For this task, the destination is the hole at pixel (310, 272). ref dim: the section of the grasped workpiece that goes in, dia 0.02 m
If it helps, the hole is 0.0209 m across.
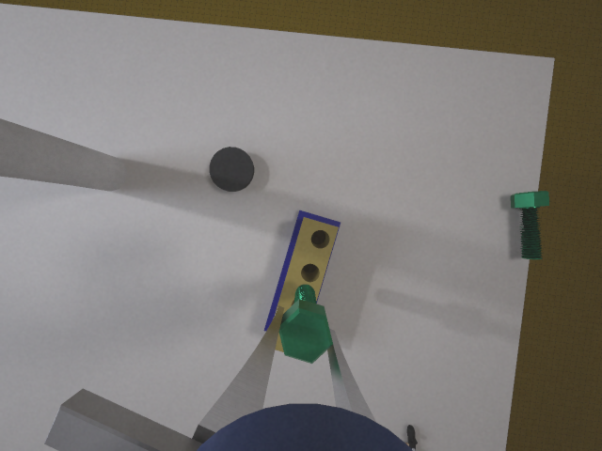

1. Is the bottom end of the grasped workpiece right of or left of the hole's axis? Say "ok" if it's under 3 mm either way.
Left
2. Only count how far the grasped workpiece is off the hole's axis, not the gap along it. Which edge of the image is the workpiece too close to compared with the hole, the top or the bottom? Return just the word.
bottom
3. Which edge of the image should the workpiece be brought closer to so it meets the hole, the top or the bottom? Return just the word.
top
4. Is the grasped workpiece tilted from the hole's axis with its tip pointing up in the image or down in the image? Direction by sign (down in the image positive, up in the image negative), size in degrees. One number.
0
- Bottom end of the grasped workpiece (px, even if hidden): [305, 293]
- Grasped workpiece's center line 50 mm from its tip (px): [305, 313]
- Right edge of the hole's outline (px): [319, 272]
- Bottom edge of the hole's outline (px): [310, 282]
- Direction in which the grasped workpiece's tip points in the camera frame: [0.02, -0.01, 1.00]
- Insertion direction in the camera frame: [0.02, -0.01, 1.00]
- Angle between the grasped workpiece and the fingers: 0 degrees
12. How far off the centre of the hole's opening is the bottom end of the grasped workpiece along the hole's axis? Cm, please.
Can't tell exactly when looking along the axis: about 1.50 to 4.20 cm. A look from the side would help.
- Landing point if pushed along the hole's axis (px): [305, 285]
